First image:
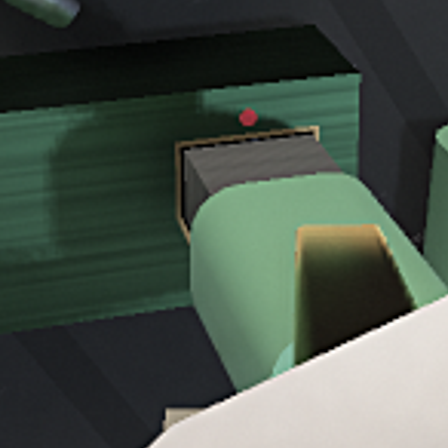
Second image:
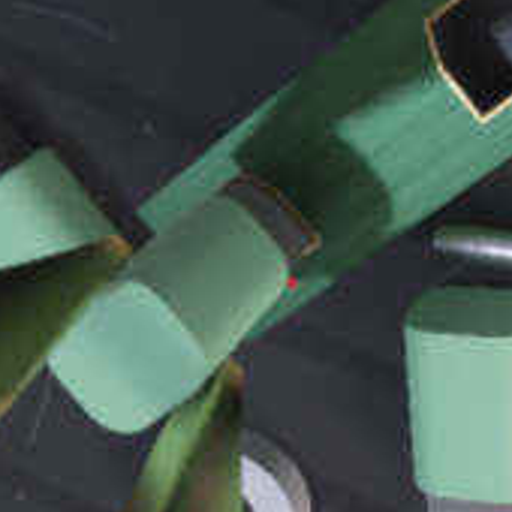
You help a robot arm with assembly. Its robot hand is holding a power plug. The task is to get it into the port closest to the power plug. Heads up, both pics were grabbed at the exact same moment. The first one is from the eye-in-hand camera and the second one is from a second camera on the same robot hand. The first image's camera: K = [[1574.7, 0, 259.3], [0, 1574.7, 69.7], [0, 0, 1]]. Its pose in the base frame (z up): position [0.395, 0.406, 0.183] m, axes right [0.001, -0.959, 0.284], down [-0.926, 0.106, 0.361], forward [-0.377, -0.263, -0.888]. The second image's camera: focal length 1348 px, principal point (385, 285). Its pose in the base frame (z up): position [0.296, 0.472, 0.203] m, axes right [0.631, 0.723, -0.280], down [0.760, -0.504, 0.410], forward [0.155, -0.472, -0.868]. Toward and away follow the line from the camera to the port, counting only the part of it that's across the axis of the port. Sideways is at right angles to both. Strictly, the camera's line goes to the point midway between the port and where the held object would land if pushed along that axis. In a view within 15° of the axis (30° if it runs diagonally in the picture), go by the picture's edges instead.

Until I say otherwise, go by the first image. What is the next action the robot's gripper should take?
It's lined up and straight, so push it straight in.
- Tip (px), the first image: (248, 197)
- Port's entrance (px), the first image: (248, 196)
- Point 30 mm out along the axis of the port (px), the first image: (327, 320)
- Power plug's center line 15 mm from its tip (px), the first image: (285, 254)
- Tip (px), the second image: (248, 232)
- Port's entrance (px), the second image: (249, 231)
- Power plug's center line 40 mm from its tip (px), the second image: (139, 343)
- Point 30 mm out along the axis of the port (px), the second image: (171, 311)
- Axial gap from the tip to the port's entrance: 0.2 mm
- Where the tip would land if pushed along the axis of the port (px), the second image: (249, 231)
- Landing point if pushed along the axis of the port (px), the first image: (248, 196)
